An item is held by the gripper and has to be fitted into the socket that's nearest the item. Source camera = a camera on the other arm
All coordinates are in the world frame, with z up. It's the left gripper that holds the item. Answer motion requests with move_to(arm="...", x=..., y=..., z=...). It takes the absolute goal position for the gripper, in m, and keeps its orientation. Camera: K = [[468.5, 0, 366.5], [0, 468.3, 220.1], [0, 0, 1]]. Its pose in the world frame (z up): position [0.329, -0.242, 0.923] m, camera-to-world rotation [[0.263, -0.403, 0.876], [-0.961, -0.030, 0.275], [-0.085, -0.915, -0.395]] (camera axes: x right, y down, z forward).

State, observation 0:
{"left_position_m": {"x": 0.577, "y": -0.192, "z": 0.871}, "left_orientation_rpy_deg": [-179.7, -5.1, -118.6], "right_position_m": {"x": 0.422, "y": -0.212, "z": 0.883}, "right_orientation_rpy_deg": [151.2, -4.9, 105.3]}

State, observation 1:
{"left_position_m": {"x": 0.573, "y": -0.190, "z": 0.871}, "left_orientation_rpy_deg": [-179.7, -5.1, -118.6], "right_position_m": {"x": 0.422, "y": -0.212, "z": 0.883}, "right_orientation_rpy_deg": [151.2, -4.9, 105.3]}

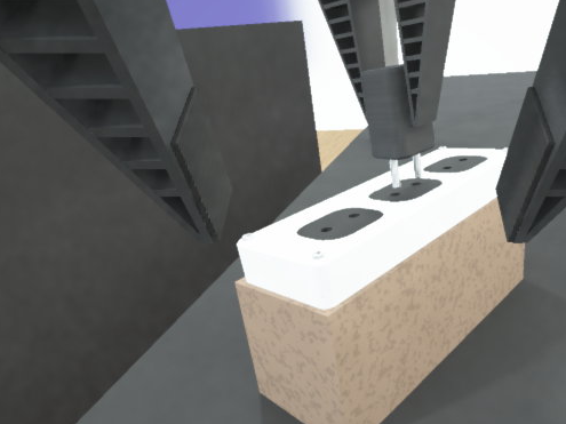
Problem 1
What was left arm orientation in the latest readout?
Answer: [-179.7, -5.1, -118.6]
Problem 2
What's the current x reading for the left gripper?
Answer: 0.573
